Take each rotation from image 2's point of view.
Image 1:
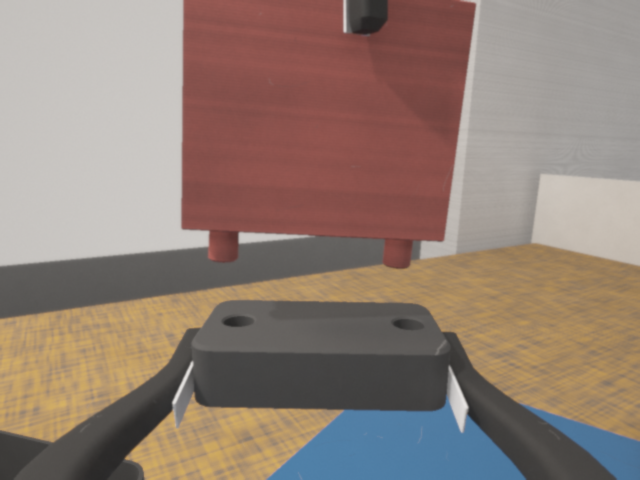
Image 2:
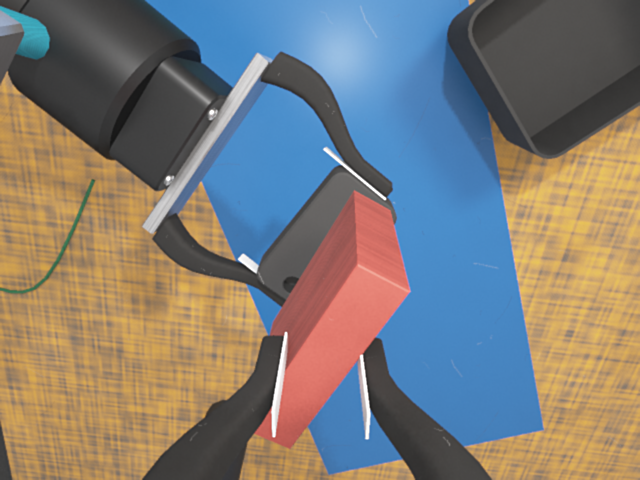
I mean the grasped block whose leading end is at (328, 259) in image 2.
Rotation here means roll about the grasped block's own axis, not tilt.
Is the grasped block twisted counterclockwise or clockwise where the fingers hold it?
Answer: clockwise
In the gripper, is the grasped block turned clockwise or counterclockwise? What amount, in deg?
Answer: clockwise, 28°
